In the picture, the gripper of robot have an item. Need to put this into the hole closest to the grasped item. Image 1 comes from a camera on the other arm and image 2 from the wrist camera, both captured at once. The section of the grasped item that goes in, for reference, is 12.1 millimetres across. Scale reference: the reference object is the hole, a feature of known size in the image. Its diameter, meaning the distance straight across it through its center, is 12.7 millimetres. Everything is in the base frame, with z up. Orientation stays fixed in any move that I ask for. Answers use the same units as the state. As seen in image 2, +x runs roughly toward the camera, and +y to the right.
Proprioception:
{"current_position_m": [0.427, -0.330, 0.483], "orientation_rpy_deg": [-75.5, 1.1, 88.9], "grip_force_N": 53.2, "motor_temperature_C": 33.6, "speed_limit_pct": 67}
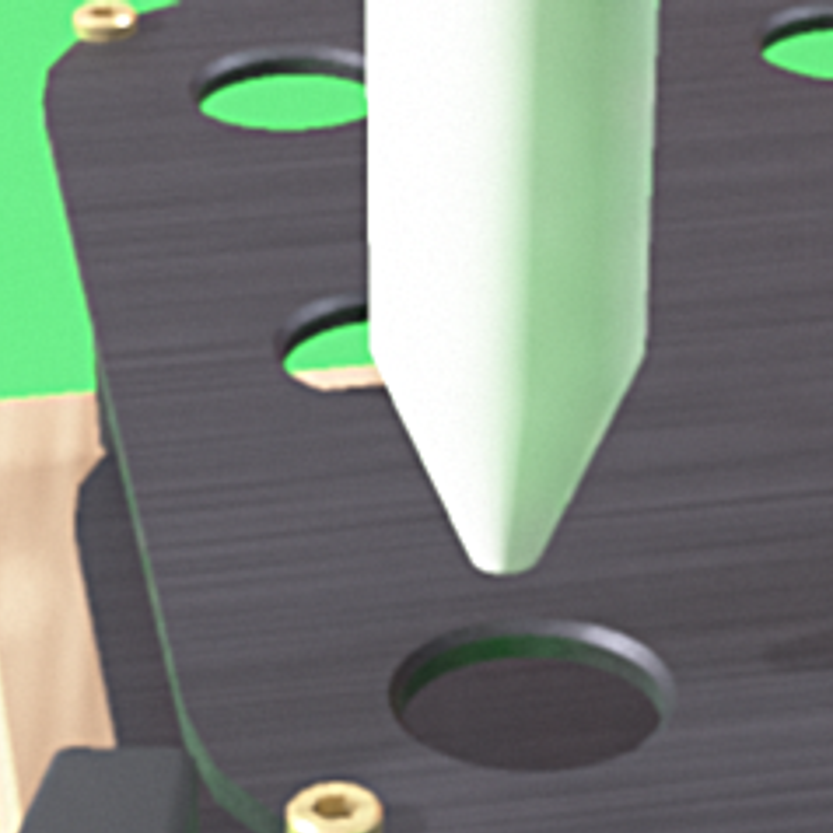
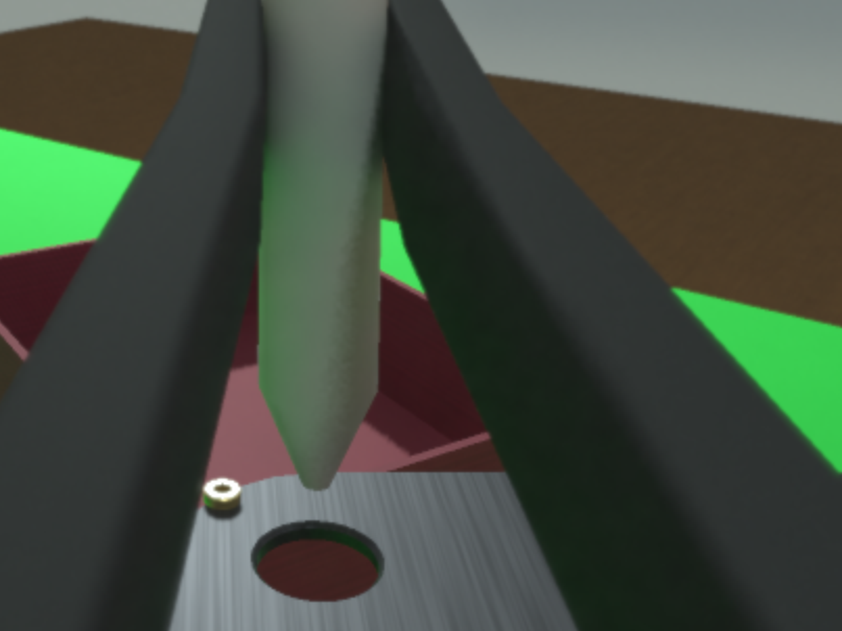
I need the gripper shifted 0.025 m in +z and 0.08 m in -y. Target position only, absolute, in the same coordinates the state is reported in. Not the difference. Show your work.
Now at [0.427, -0.330, 0.483]
Move by [0.000, -0.080, 0.025]
x: 0.427 + 0.000 = 0.427
y: -0.330 - 0.080 = -0.410
z: 0.483 + 0.025 = 0.508
Answer: [0.427, -0.410, 0.508]
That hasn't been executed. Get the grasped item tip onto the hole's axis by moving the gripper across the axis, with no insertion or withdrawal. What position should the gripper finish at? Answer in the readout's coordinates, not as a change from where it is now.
[0.428, -0.330, 0.483]
